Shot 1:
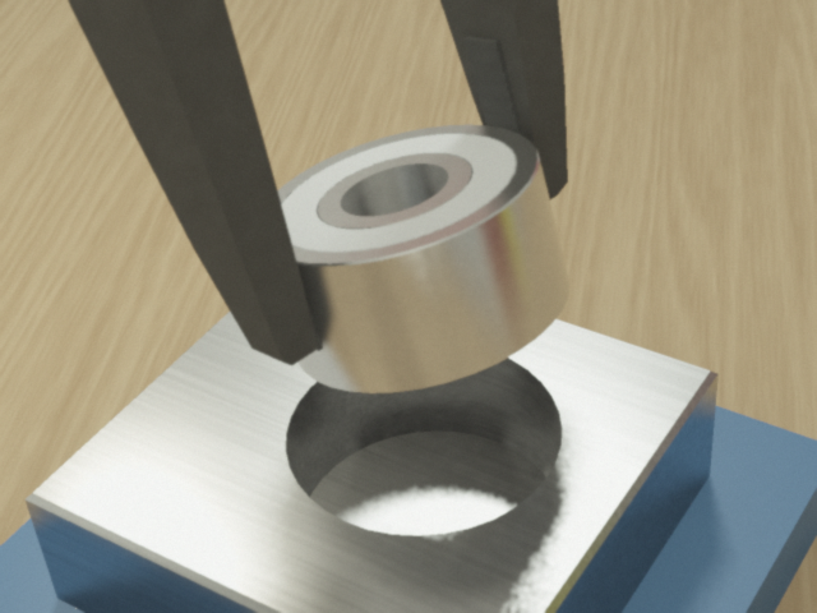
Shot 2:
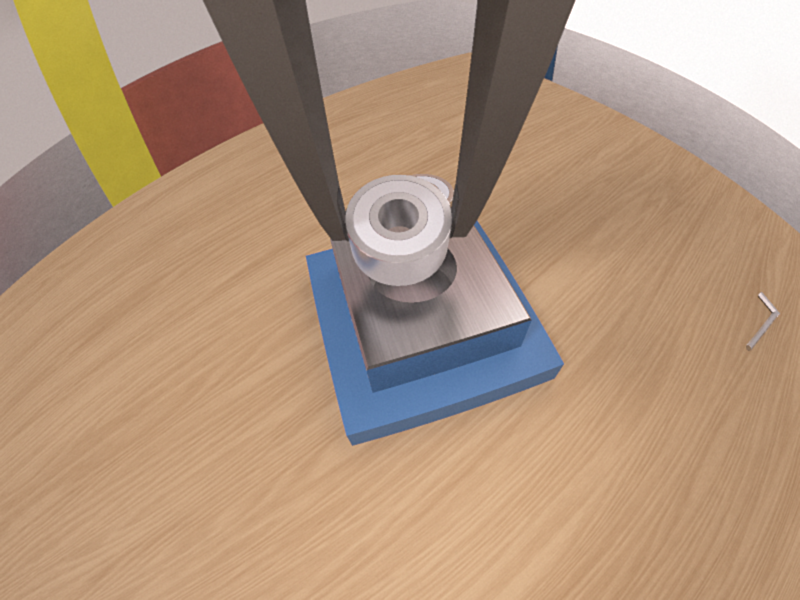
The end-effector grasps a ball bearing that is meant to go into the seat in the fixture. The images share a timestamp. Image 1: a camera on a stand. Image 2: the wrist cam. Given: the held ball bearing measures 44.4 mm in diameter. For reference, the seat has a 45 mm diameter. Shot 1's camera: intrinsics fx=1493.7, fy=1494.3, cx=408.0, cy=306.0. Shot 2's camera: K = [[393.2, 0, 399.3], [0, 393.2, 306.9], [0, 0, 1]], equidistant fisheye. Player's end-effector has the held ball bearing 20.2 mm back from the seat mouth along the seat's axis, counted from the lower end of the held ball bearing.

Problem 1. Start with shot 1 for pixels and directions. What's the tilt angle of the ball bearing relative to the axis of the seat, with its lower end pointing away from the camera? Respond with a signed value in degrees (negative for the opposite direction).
-10.8

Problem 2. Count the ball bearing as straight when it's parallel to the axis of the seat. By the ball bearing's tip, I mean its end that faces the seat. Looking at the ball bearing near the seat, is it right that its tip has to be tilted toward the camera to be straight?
No

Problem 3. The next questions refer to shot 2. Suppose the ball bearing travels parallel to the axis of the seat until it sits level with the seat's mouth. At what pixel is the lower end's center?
(401, 270)

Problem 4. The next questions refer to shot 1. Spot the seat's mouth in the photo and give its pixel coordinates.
(423, 430)

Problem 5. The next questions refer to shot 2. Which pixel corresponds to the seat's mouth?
(412, 266)

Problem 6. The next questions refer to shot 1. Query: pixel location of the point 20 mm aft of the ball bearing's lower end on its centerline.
(397, 199)

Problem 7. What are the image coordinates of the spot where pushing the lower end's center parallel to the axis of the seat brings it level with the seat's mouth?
(437, 406)

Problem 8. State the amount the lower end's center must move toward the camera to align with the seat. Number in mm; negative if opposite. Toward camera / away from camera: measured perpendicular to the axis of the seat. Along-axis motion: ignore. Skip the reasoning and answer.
+5.5

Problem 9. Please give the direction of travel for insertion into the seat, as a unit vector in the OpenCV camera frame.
[0.07, 0.78, 0.63]

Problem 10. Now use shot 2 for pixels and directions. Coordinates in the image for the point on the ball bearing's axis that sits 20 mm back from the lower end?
(398, 217)

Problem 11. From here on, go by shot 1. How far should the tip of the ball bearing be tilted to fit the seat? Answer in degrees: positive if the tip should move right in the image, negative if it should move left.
-10.7°

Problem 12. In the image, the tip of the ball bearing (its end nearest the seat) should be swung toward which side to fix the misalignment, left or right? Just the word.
left

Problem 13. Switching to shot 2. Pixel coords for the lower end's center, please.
(399, 241)

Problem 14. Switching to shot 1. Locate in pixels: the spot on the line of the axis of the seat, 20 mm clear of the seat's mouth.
(415, 336)

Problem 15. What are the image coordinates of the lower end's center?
(430, 311)

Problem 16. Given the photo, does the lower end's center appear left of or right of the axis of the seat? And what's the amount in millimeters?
Right, 2.7 mm

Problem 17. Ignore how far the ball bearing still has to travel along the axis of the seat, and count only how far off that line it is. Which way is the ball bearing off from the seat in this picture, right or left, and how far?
Right, 2.7 mm

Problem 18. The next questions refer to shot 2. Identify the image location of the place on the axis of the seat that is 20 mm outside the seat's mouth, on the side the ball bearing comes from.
(411, 237)
